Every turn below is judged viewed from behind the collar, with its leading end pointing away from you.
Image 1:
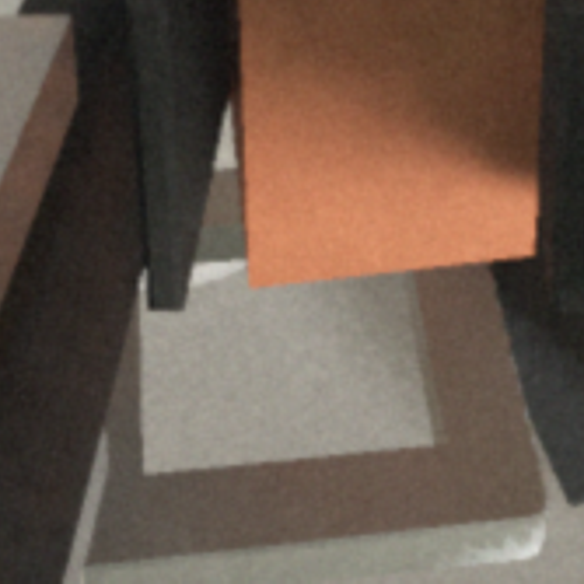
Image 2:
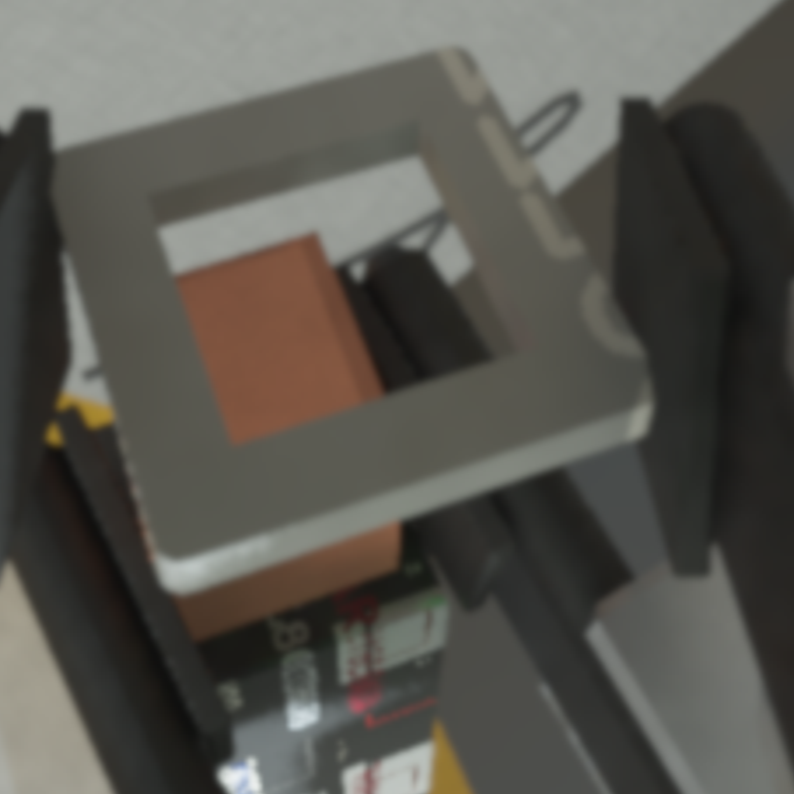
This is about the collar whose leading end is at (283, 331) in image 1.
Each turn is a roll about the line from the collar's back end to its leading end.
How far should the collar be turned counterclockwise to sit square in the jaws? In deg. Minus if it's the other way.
-20
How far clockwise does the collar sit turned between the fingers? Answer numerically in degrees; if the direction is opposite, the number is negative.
-20
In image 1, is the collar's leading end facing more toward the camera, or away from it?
Toward
